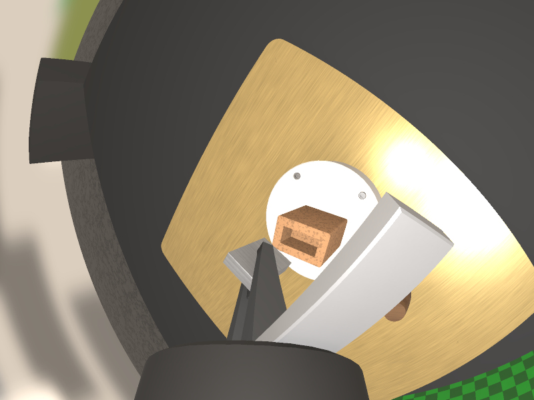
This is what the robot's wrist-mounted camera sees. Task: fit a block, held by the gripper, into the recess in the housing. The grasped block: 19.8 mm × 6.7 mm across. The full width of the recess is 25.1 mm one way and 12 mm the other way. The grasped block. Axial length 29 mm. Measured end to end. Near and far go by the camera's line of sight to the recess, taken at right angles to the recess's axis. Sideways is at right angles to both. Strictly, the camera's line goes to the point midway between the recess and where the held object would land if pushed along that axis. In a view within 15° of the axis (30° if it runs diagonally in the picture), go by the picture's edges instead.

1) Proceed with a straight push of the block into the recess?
No. Turn the block 21 degrees counterclockwise, as seen from its tail end. Then slide it straight in.

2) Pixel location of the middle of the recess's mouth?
(298, 241)

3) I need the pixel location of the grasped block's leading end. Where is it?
(274, 254)

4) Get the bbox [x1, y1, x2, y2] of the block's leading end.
[259, 237, 291, 271]

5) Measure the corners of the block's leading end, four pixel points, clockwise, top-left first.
(264, 237), (291, 262), (285, 271), (259, 246)

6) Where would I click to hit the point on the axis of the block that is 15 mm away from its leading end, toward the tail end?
(258, 263)

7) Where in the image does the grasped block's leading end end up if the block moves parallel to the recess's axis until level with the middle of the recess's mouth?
(298, 239)

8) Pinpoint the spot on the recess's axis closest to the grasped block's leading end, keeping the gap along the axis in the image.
(275, 256)

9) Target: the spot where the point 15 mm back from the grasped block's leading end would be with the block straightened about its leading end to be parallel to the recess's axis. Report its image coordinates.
(258, 264)
